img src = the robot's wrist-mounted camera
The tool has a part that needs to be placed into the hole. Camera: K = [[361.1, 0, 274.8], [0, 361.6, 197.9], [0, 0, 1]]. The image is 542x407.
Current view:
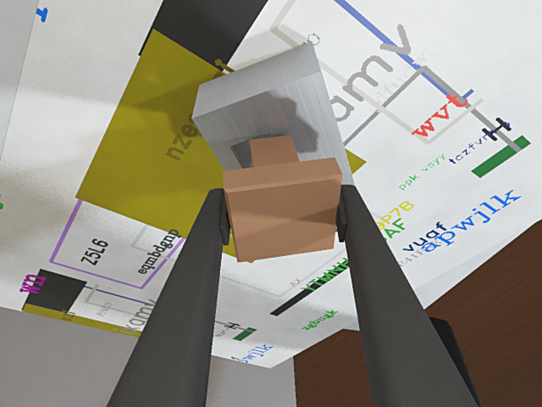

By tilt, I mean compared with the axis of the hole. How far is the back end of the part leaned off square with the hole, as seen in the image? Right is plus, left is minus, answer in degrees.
6.7°
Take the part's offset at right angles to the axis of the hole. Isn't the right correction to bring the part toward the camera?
No
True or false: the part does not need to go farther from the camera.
False
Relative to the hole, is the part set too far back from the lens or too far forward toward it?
Too far forward toward the lens, 4 mm.
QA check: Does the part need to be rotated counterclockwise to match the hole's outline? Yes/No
Yes
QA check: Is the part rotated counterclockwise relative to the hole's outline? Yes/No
No
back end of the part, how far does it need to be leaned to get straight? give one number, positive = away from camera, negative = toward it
+2.0°
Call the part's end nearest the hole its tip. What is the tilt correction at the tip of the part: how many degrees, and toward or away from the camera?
2.0° toward the camera
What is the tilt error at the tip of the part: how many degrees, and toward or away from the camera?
2.0° away from the camera
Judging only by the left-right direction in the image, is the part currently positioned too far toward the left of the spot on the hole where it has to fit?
No
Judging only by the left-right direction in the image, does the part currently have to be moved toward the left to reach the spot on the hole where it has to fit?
Yes
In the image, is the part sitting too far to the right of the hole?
Yes
